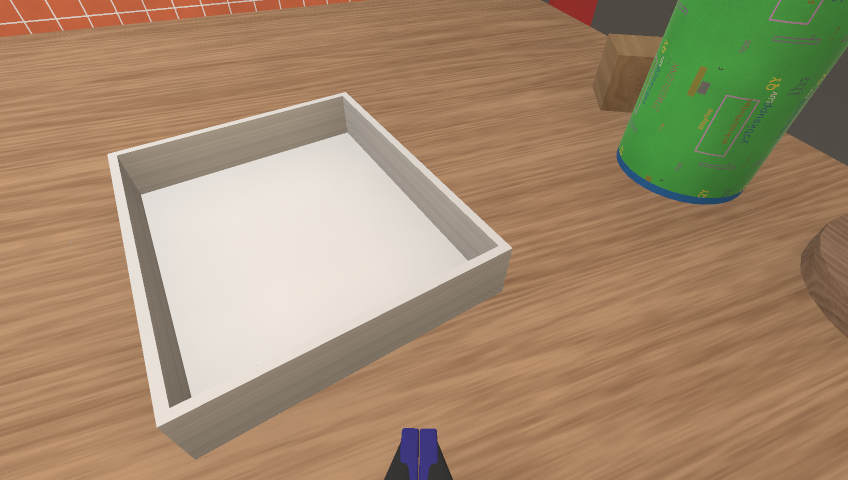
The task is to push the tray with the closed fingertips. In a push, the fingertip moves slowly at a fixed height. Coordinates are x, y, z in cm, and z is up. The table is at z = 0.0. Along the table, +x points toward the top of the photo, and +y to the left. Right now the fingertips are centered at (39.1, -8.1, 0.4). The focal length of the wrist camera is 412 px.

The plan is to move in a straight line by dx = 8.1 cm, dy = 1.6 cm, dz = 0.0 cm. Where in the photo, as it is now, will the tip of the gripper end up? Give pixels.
(386, 260)

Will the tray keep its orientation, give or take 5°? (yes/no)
no

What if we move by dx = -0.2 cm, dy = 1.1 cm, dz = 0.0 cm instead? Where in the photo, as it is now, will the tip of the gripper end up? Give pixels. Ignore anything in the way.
(385, 446)
